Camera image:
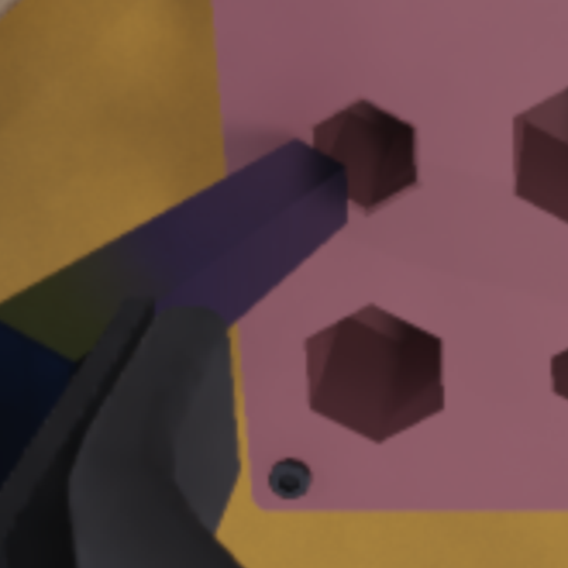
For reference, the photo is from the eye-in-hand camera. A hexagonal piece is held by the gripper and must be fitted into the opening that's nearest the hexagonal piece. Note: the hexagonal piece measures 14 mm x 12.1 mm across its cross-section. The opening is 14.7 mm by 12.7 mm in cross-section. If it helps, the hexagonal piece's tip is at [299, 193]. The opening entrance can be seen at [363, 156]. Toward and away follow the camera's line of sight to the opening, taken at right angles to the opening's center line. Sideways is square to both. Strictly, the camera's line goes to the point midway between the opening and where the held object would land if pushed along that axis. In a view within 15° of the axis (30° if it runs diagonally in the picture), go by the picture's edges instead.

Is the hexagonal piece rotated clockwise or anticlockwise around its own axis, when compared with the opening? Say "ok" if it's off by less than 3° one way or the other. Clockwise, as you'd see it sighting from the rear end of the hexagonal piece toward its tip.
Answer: ok

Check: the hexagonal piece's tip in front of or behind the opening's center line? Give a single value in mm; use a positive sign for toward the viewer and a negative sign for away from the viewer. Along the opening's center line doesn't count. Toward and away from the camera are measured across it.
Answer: -5.6

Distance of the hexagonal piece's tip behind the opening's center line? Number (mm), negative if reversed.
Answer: 5.6

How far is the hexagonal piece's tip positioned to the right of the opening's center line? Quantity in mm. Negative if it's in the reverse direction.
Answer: -5.3

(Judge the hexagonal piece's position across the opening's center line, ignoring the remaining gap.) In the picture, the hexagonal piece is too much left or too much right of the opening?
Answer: Too much left

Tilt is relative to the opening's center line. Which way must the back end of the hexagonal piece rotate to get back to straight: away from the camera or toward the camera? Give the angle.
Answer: Away from the camera, 9°

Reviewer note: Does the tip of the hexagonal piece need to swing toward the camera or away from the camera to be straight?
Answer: The tip needs to swing 9° toward the camera.

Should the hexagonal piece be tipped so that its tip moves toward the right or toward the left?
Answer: Its tip should move toward the left.

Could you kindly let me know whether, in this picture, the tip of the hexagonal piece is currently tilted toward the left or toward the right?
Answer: The tip is tilted toward the right.
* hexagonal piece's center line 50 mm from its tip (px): [171, 284]
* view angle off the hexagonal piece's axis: 16°
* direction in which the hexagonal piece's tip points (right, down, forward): [0.05, -0.13, 0.99]
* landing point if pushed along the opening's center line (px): [307, 177]
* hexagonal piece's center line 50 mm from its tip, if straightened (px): [203, 387]
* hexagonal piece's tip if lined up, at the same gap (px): [357, 172]
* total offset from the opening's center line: 7.8 mm
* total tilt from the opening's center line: 12°
